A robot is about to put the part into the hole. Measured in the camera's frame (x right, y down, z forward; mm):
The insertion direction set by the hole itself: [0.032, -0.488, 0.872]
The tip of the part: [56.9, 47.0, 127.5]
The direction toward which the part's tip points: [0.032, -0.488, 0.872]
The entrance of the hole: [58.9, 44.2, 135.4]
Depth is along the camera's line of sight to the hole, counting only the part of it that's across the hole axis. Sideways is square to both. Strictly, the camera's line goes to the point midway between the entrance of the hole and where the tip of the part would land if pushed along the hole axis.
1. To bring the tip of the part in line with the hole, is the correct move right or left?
Right
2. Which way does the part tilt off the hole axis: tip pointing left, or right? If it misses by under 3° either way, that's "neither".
neither
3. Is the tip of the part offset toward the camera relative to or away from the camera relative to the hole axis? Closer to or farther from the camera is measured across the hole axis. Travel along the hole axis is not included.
Toward
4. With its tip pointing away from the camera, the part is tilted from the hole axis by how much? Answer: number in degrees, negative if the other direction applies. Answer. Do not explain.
0.0
